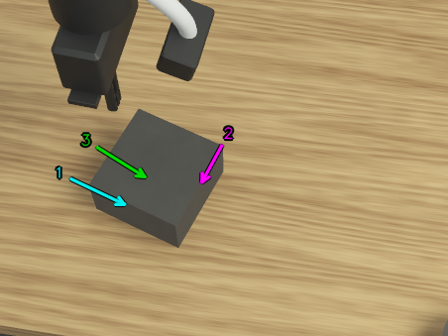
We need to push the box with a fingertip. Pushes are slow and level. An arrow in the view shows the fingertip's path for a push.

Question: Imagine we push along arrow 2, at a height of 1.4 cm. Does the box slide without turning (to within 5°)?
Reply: No.

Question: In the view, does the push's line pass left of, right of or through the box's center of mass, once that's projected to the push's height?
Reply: Right of it

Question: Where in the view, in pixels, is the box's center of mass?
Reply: (158, 177)

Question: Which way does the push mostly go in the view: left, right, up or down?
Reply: down

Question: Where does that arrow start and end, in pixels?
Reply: From (221, 145) to (201, 182)
